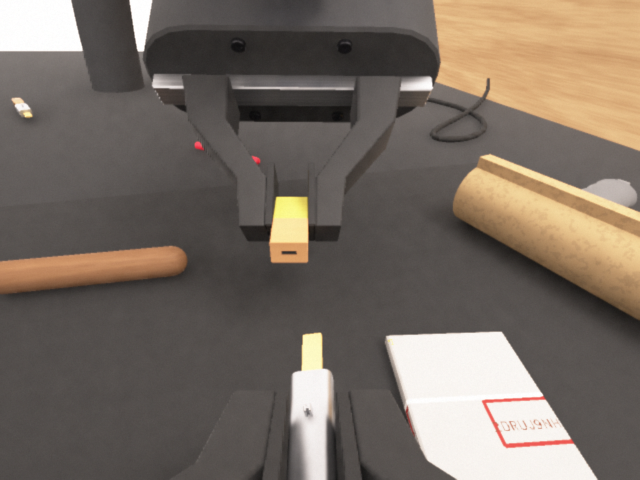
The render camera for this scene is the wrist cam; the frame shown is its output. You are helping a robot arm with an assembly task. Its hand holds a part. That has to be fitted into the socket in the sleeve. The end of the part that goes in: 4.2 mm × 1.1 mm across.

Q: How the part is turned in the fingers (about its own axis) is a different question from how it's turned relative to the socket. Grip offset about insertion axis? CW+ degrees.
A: -10°

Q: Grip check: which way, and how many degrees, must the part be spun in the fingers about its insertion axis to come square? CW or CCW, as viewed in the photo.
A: CW 10°

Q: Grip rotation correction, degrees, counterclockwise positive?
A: -10°

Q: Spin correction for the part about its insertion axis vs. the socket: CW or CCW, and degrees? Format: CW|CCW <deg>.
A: CW 10

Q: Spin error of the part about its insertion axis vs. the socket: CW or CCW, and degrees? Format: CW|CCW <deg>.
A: CCW 10

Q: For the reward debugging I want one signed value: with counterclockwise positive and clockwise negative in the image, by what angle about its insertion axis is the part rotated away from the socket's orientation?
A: 10°

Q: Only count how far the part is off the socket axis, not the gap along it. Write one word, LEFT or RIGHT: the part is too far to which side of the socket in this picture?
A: RIGHT
